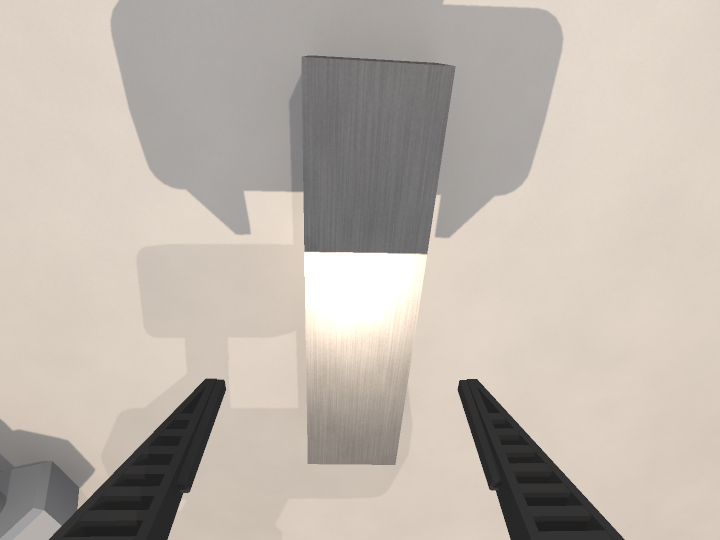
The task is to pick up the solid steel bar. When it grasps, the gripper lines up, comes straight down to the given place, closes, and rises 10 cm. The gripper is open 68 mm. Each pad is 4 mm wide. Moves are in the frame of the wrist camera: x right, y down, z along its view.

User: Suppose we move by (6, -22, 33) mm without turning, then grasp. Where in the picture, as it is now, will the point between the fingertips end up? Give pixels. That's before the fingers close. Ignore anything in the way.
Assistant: (363, 300)

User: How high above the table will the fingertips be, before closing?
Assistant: 14 mm

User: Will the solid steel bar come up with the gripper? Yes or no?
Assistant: Yes

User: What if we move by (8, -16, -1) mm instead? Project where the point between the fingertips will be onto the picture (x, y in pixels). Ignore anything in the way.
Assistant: (369, 328)

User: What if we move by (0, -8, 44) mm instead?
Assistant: (347, 332)

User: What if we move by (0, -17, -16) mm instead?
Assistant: (340, 334)
